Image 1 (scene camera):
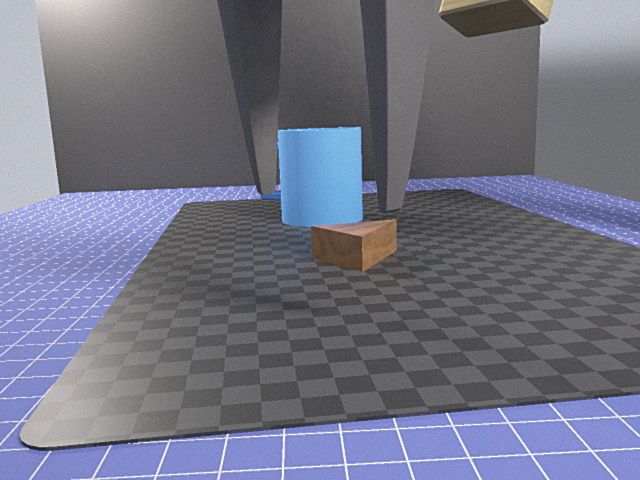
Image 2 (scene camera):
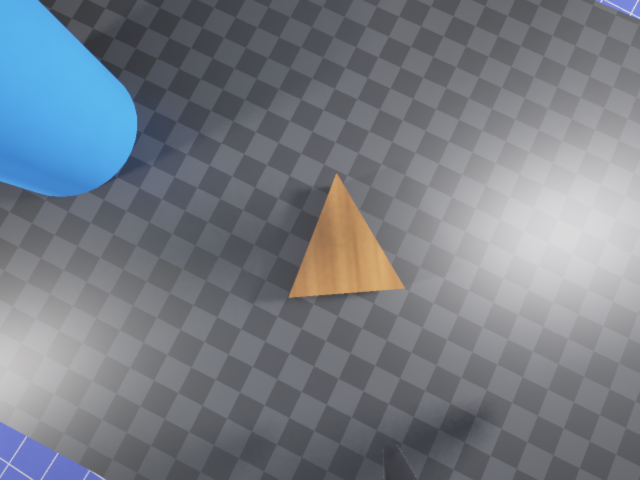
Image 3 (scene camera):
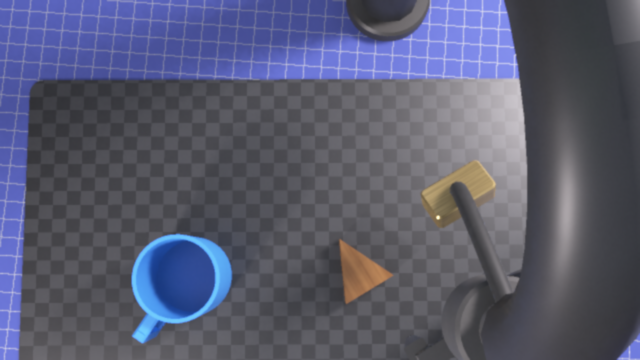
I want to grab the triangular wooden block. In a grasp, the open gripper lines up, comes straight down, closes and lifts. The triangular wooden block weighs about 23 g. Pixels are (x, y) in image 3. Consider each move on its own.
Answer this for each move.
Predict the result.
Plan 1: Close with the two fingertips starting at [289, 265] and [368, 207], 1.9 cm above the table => The fingers miss it, and close on air.
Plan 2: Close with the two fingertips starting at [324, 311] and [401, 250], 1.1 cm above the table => It's held firmly, and lifts cleanly.
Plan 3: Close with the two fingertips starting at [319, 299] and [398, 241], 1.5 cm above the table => It's held firmly, and lifts cleanly.
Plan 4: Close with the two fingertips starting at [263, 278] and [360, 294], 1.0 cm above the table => A finger hits the triangular wooden block on the way in.
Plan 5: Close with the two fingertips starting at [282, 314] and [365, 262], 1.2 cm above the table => A finger hits the triangular wooden block on the way in.
